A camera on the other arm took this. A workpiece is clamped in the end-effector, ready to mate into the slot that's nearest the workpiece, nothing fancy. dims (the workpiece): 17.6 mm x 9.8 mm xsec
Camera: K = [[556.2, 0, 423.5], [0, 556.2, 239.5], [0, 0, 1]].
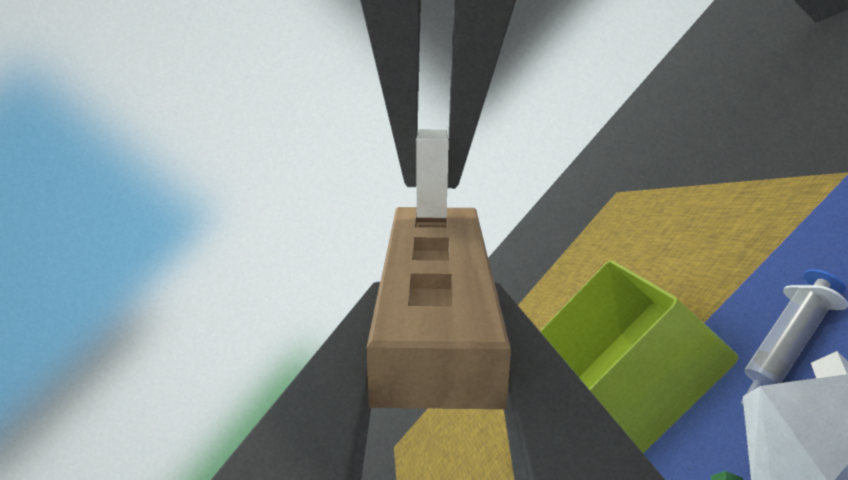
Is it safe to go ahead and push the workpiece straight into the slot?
Yes. It's lined up and straight, so guide it straight in.
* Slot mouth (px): (431, 218)
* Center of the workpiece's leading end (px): (431, 210)
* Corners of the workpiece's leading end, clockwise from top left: (418, 202), (444, 203), (445, 218), (417, 217)
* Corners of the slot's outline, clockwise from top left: (416, 210), (446, 210), (448, 227), (414, 227)
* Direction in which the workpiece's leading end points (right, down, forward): [-0.01, 0.94, 0.35]
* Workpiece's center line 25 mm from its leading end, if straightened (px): (432, 136)
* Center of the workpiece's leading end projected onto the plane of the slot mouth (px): (431, 218)
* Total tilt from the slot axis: 0 degrees
